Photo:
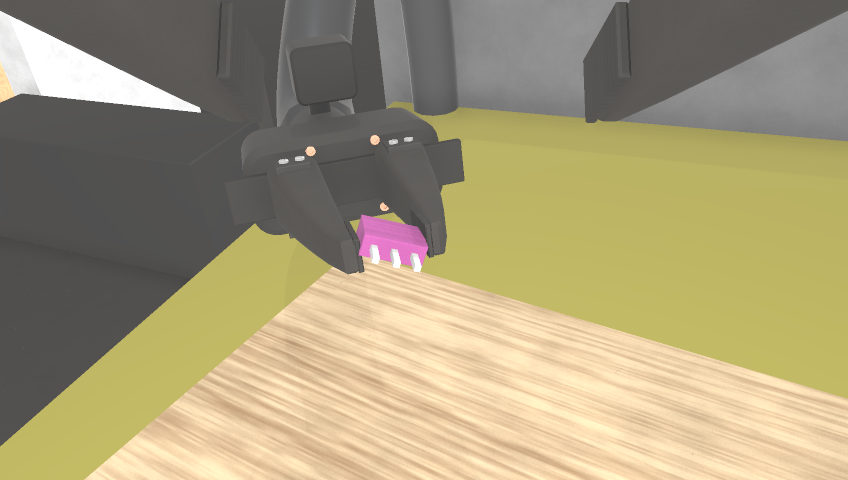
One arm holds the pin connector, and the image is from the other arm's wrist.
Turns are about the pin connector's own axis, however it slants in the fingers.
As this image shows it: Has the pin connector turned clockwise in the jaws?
Yes
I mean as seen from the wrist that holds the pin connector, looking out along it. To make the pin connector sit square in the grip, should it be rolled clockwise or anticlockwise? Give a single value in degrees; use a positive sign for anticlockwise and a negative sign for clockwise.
-22
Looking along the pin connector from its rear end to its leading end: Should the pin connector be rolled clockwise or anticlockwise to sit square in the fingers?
Clockwise
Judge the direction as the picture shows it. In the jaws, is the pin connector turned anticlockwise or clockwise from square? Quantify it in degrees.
22° clockwise
